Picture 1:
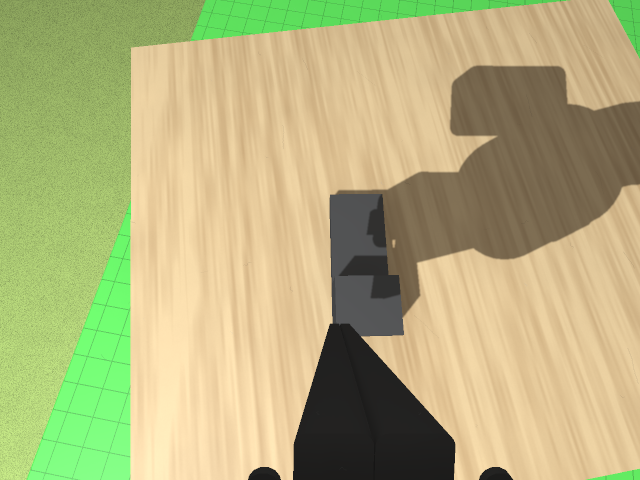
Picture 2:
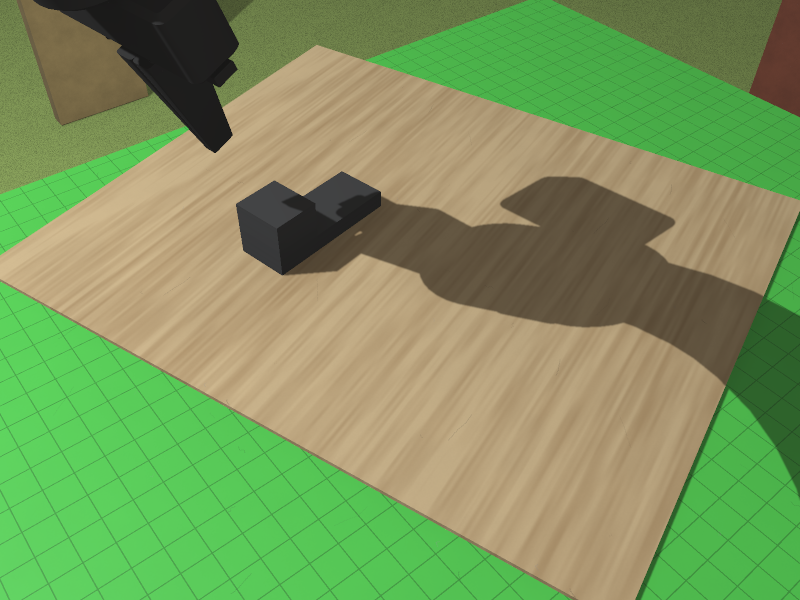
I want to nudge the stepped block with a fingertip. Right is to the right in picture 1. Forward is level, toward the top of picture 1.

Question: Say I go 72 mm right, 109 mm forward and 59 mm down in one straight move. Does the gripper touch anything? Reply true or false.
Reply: false
